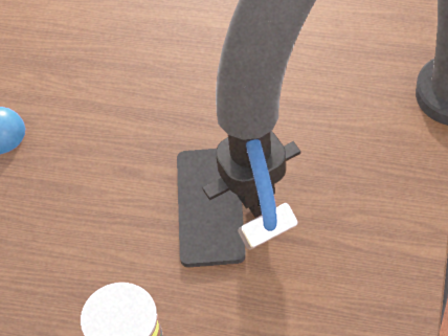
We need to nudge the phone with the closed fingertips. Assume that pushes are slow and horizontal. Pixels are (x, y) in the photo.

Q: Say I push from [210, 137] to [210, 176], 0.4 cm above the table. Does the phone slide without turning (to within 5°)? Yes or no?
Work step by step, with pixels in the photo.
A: In the photo, it goes mostly down.
The center of mass is at [210, 205].
The push's line passes through the center of mass.
Pushing down, through the center of mass, slides it with almost no turn.
Answer: Yes
